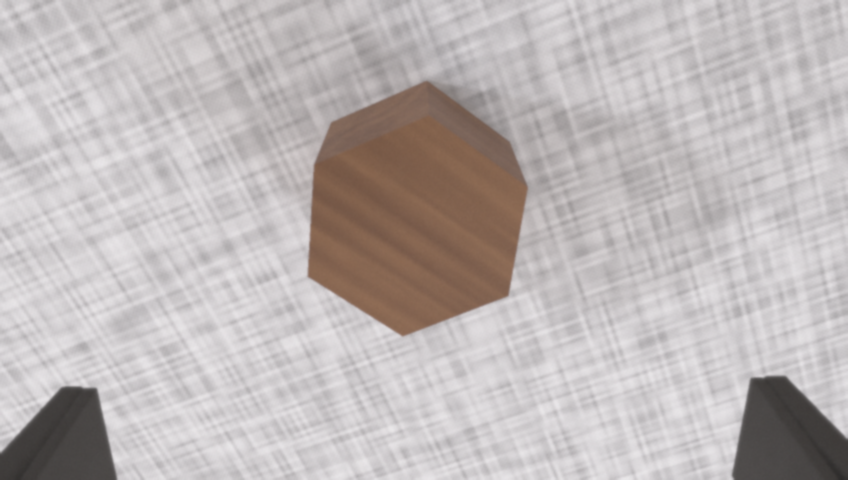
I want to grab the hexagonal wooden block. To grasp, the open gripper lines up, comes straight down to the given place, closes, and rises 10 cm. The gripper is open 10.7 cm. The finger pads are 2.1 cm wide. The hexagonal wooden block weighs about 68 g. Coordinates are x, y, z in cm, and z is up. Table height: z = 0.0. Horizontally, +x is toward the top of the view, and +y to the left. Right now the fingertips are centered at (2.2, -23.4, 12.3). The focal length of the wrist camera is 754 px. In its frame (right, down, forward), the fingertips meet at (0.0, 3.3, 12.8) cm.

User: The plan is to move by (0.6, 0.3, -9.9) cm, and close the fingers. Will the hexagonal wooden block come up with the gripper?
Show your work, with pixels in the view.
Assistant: Open fingertips: (224, 199) and (597, 193)
Their height above the table: 2.4 cm
Way in: clear.
The fingers overlap it by 1.9 cm from their tips.
Width at the pads: 5.7 cm
Once gripped, the pads press on it head-on.
Weight: about 68 g
Center of mass: (415, 204), 0.3 cm horizontally from the middle of where it's gripped
The pads can hold that.
Answer: Yes.

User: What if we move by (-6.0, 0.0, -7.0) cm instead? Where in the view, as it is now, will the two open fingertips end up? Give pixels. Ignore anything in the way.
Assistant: (236, 451) and (608, 445)
